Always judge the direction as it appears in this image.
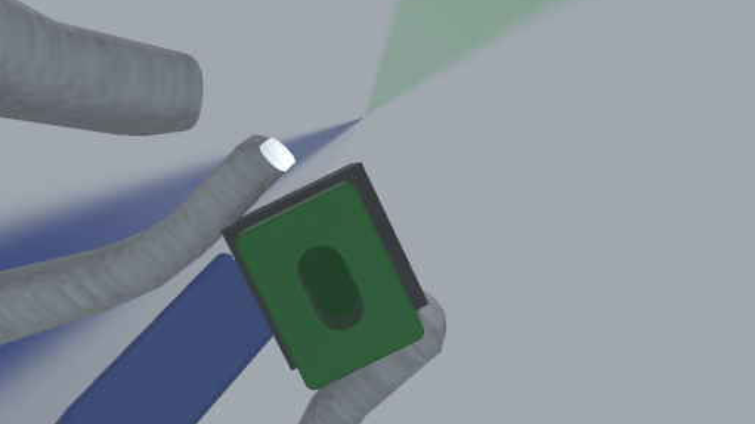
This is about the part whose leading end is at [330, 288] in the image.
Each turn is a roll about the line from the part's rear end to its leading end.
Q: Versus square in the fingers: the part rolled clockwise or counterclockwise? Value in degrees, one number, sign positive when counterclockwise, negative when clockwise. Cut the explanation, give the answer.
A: -19
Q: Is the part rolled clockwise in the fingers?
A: Yes
